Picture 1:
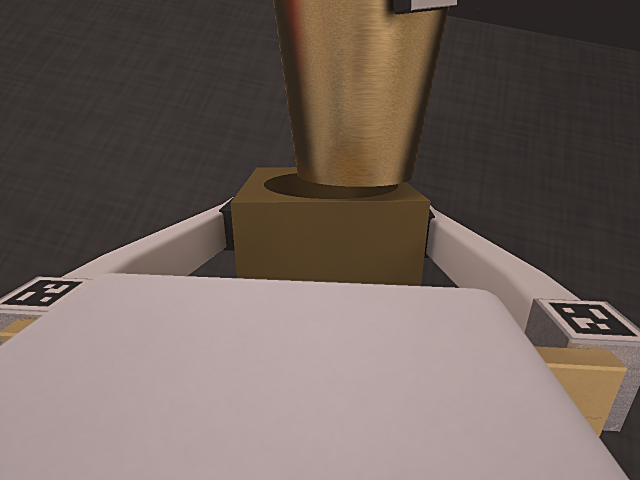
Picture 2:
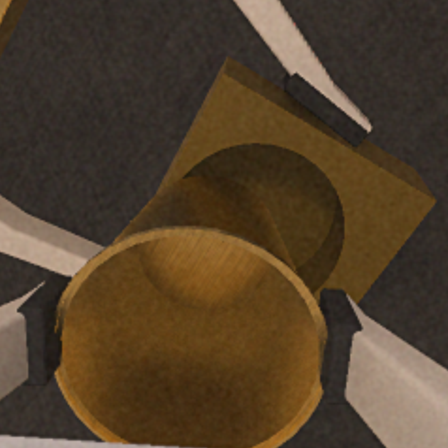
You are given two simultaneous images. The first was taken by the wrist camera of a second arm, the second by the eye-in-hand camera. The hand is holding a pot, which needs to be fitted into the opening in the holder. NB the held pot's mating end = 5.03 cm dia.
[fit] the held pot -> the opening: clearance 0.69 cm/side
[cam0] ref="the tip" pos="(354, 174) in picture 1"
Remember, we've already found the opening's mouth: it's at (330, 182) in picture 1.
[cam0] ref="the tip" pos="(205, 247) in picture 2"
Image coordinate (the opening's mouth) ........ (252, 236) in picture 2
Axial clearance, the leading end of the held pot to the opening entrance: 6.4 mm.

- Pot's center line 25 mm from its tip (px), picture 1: (356, 115)
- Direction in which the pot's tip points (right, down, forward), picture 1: [0.00, 0.94, 0.35]
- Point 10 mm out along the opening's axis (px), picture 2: (252, 246)
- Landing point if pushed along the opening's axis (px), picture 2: (206, 240)
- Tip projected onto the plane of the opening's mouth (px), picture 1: (353, 188)
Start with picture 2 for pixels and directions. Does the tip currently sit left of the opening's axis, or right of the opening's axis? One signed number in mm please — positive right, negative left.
-16
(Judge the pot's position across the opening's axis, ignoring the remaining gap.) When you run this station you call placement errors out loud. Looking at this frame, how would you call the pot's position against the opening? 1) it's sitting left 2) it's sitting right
1
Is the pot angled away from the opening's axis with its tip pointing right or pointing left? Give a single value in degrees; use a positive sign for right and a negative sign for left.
0
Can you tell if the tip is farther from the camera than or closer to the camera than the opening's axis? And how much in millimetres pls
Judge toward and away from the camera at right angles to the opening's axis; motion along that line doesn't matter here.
3 mm farther
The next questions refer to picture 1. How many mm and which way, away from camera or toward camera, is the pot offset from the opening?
12 mm toward the camera.
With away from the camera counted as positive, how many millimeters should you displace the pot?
12 mm
